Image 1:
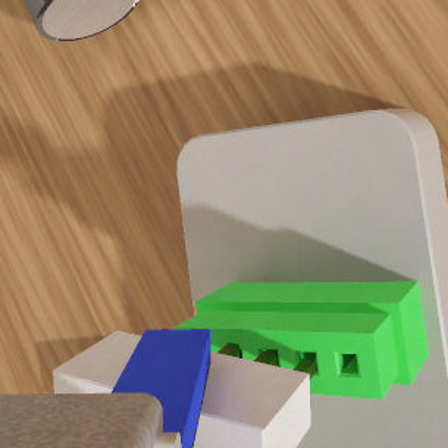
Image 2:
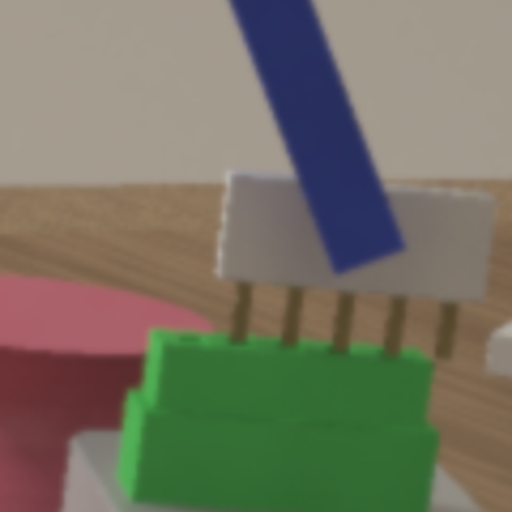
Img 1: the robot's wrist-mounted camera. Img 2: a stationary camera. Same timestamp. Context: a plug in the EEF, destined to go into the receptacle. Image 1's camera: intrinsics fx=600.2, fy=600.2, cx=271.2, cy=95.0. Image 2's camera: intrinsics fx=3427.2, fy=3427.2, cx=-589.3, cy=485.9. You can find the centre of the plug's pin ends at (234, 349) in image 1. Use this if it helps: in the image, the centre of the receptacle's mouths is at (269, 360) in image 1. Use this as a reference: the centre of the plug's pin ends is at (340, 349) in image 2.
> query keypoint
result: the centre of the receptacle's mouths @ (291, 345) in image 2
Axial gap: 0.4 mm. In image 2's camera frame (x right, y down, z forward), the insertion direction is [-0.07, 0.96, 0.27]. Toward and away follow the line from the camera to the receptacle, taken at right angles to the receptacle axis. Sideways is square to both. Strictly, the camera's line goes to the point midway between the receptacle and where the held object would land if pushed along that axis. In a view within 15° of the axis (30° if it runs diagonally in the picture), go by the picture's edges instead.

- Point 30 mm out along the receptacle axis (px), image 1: (175, 439)
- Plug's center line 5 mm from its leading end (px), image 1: (221, 361)
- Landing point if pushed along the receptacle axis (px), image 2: (339, 352)
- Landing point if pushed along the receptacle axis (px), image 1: (235, 348)
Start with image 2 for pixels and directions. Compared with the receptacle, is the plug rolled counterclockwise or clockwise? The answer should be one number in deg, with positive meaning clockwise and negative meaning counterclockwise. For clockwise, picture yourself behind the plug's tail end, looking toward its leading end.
9
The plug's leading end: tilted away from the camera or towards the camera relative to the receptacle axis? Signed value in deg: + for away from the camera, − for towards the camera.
-4
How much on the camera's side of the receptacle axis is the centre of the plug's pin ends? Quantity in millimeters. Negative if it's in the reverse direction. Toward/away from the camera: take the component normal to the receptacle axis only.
0.1
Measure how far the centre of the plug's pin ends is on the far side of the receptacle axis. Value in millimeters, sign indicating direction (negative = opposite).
-0.1
